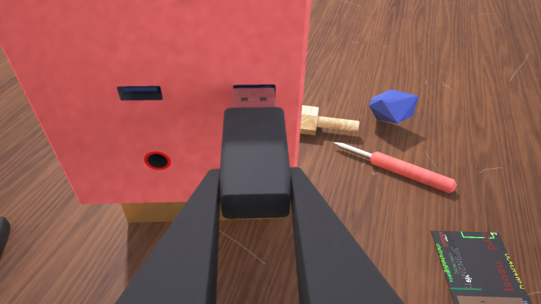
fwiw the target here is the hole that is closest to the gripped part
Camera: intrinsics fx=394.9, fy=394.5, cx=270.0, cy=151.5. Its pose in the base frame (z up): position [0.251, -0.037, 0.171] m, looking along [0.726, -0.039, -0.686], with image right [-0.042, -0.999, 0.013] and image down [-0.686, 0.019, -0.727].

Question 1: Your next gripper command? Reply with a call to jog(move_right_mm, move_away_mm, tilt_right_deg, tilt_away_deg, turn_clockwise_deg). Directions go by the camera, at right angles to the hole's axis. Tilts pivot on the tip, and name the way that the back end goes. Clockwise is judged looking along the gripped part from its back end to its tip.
jog(0.2, 0.1, 0, 0, 0)

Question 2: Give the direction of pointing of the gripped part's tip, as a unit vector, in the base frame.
[1.00, 0.00, 0.00]

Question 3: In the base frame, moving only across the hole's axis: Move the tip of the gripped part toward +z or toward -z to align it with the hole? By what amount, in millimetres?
0 mm

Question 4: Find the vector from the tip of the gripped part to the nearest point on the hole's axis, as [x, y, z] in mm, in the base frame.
[0.0, -0.2, -0.1]
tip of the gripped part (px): (253, 93)
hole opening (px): (254, 91)
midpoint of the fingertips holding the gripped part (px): (255, 172)
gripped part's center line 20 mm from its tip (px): (254, 138)
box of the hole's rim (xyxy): [232, 84, 275, 99]
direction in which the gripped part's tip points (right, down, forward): [-0.04, -0.69, 0.73]
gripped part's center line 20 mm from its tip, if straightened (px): (254, 138)
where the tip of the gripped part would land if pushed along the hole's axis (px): (253, 91)
